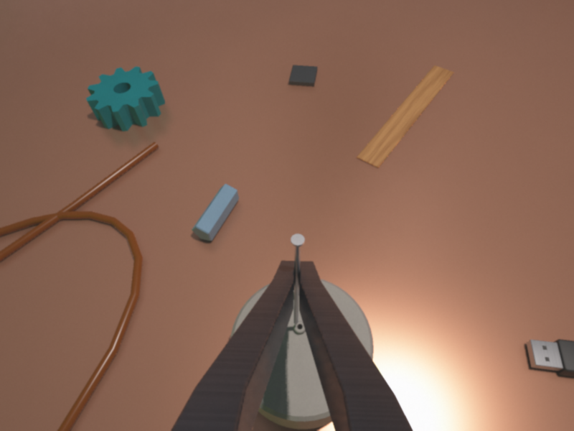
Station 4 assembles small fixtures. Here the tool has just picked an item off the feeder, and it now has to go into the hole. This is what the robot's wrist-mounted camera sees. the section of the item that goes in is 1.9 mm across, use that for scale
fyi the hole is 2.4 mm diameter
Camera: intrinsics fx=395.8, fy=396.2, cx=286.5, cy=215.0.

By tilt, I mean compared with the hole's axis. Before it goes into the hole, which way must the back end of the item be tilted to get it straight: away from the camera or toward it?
The back end must be tilted 4° toward the camera.

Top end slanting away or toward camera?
away

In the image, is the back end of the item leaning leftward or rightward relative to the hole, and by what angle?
Rightward, 2°

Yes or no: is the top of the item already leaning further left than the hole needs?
no

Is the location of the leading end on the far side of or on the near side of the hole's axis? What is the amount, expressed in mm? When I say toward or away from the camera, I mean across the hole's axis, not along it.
0 mm
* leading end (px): [295, 324]
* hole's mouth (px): [299, 326]
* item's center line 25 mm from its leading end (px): [296, 298]
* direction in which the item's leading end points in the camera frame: [0.01, 0.62, 0.78]
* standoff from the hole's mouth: 1 mm
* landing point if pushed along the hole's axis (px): [295, 325]
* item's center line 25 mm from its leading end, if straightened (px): [294, 302]
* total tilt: 4 deg
